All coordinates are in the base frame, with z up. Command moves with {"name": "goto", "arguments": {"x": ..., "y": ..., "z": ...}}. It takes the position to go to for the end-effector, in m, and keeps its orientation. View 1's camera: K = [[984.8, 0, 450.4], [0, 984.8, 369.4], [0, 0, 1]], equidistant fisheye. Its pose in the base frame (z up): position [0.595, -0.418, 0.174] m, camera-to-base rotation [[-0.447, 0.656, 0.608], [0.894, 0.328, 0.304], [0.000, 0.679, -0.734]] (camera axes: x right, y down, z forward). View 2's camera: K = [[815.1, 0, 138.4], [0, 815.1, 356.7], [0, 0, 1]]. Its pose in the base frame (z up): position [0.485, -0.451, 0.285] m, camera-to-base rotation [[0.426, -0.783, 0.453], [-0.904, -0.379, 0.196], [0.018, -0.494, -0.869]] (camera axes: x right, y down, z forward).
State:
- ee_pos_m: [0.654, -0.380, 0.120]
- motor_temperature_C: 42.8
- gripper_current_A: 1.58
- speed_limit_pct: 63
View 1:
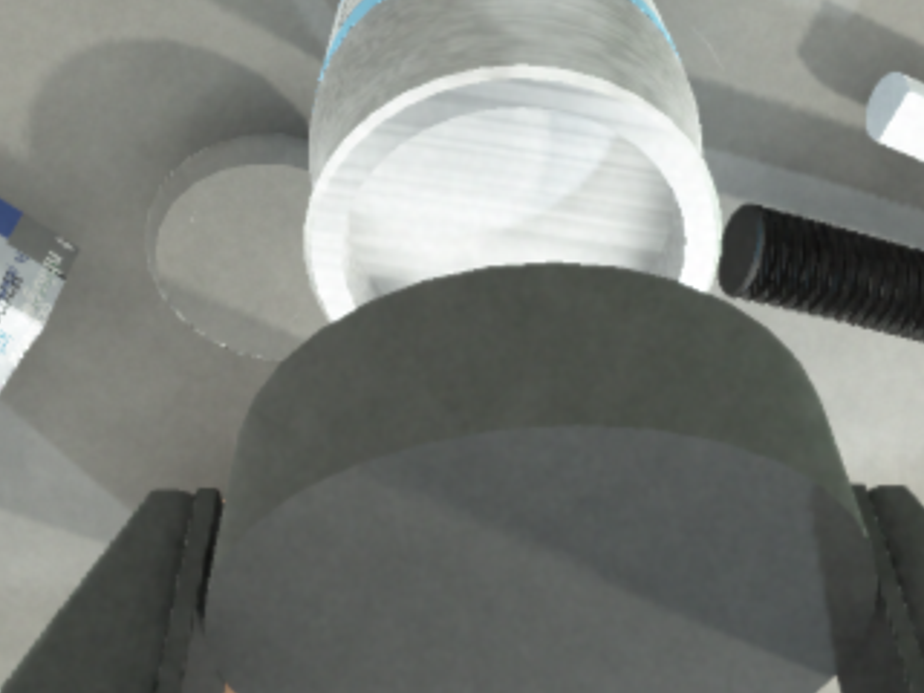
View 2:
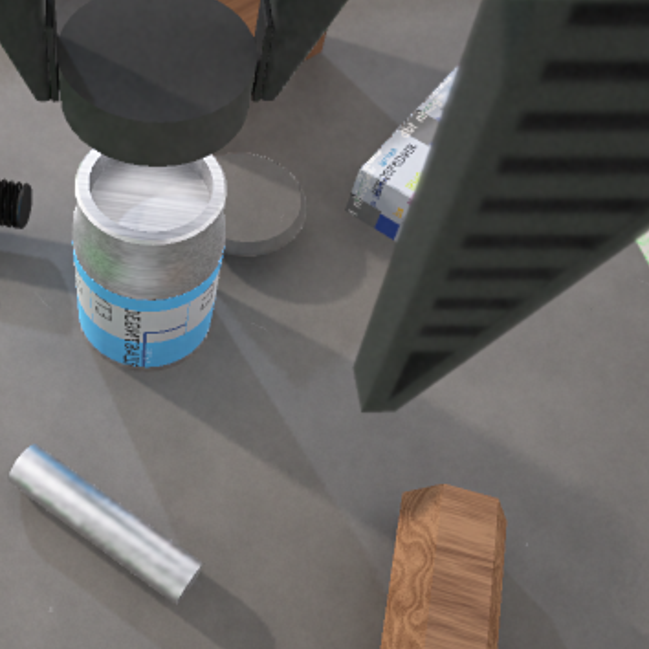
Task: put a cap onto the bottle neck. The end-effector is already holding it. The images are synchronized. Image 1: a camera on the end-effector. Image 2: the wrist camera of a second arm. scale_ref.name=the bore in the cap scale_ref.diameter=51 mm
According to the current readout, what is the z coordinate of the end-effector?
0.120 m
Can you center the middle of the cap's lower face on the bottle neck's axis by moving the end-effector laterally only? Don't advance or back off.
{"name": "goto", "arguments": {"x": 0.654, "y": -0.380, "z": 0.120}}
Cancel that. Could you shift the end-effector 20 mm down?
{"name": "goto", "arguments": {"x": 0.654, "y": -0.380, "z": 0.100}}
